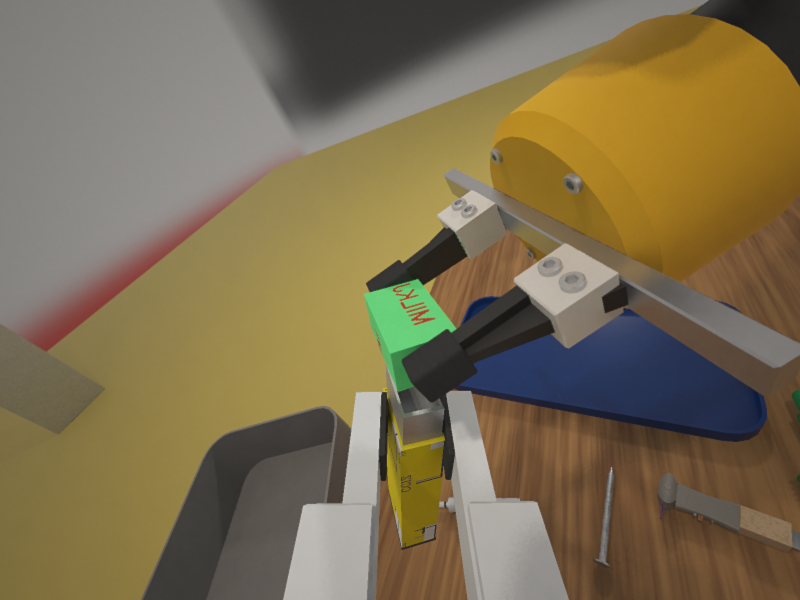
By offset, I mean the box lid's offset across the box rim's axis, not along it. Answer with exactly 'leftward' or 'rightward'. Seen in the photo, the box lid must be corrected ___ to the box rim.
rightward

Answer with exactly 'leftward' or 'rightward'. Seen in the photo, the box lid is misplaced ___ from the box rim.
leftward

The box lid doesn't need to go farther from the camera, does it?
Yes, it does.

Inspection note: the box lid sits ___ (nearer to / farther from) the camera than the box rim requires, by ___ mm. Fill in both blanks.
Nearer to, 2.3 mm

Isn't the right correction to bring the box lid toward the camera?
No

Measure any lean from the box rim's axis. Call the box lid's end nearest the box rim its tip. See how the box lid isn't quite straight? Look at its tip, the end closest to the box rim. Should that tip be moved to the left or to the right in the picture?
Left

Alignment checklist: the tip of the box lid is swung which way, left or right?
right

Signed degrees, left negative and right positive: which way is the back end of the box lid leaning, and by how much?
-7°

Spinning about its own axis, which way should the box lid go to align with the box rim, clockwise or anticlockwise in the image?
It should go clockwise.

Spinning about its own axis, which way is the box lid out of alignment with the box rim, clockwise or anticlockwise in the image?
It's out anticlockwise.
